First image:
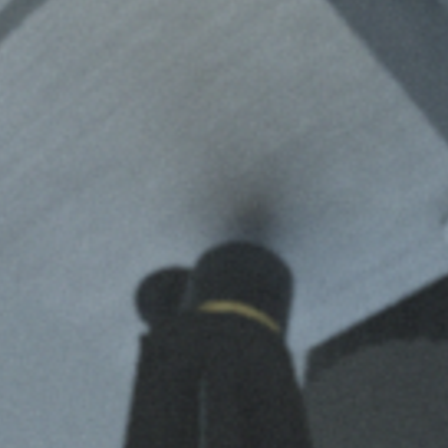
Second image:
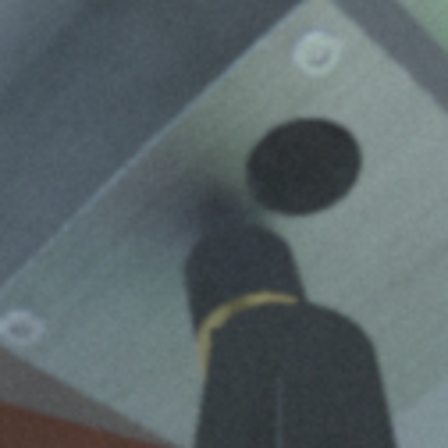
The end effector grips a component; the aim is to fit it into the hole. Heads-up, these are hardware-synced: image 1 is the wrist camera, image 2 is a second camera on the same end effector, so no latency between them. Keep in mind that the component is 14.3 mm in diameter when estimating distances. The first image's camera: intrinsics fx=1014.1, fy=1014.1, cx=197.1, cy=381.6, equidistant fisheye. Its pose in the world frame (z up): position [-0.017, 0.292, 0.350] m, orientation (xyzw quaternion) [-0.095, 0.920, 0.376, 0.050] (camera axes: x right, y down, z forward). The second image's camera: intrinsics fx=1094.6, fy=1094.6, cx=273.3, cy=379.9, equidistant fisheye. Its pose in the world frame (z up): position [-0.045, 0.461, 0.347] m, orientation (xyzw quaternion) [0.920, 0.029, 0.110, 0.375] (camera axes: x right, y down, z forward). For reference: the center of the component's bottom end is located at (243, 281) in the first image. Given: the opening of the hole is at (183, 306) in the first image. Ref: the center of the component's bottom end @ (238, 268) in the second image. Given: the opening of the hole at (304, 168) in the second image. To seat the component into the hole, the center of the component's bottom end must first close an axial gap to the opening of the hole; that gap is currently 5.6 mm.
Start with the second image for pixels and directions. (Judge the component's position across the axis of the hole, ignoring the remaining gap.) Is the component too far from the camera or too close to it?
Too far from the camera, by 7.7 mm.
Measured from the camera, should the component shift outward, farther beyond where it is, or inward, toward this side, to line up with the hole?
Inward
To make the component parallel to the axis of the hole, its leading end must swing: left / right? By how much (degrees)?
0°
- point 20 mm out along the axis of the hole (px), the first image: (157, 401)
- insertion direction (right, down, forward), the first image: [0.16, -0.68, 0.71]
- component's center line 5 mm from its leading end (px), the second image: (245, 294)
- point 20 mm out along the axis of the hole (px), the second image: (340, 268)
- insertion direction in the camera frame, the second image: [-0.18, -0.70, 0.69]
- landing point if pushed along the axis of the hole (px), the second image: (231, 241)
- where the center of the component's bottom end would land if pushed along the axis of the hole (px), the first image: (248, 257)
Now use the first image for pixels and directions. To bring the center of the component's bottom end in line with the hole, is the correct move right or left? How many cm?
0.73 cm left
